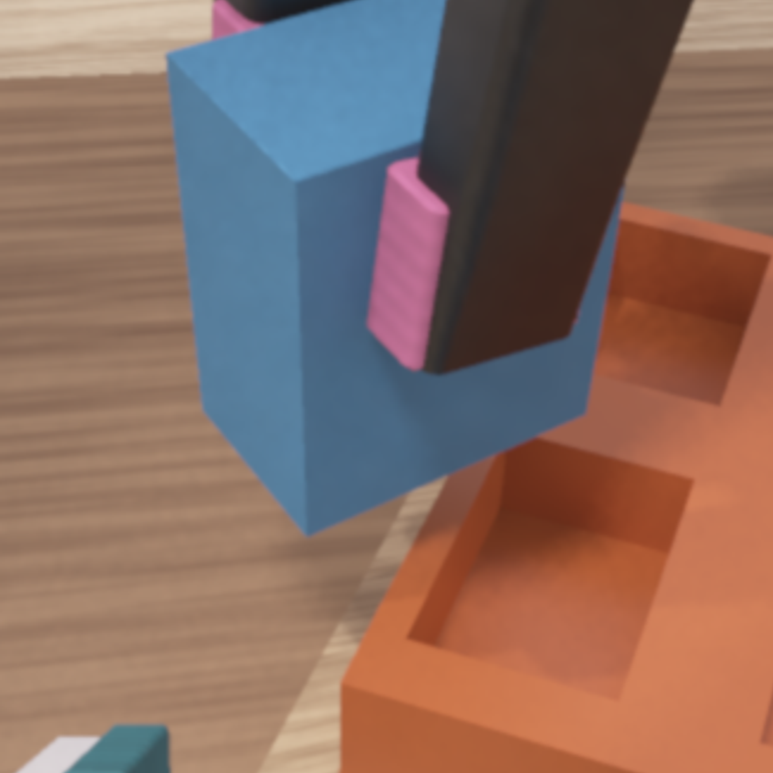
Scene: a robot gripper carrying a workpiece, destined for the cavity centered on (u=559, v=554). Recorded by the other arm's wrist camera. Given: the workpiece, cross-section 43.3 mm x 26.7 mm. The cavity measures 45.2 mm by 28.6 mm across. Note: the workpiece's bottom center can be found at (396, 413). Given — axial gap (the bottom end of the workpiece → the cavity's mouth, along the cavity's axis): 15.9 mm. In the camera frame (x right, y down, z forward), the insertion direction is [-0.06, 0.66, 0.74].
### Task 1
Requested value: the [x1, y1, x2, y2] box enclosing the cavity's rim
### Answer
[405, 429, 695, 701]

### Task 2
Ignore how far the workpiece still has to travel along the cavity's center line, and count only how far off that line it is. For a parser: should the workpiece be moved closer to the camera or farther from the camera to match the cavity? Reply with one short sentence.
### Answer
It should be moved closer to the camera.

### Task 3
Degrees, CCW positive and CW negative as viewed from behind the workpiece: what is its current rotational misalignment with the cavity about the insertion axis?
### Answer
-37°

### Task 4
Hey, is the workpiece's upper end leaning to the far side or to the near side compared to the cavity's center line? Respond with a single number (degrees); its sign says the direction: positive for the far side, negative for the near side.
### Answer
-3

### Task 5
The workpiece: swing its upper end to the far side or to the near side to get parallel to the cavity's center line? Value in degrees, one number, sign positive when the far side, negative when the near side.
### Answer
+3

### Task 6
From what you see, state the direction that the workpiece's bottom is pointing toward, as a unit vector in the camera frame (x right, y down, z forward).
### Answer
[-0.06, 0.63, 0.78]

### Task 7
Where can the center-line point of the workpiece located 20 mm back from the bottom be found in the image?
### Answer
(400, 290)

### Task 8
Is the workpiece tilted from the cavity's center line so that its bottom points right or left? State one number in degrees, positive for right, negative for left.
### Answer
0

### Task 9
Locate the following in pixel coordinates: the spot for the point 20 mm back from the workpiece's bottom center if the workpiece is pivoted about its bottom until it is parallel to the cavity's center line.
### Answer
(401, 285)

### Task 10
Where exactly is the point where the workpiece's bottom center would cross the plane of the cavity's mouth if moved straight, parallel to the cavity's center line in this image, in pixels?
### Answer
(392, 501)

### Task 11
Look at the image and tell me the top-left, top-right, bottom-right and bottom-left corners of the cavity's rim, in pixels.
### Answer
(508, 429), (695, 479), (619, 701), (405, 638)

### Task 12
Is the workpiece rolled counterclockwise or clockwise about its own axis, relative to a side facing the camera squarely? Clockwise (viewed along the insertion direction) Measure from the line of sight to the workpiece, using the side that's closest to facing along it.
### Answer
Counterclockwise
